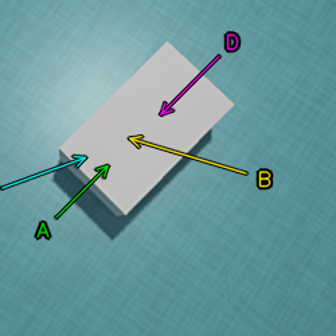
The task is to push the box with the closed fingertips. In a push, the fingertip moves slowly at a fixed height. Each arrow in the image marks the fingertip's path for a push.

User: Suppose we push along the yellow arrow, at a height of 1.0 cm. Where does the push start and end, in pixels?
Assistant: From (246, 173) to (130, 138)

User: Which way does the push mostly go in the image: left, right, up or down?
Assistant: left

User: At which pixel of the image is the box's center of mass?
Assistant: (140, 133)

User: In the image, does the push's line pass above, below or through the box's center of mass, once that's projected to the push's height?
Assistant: Through it

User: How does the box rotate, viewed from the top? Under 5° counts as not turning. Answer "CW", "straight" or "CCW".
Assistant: straight
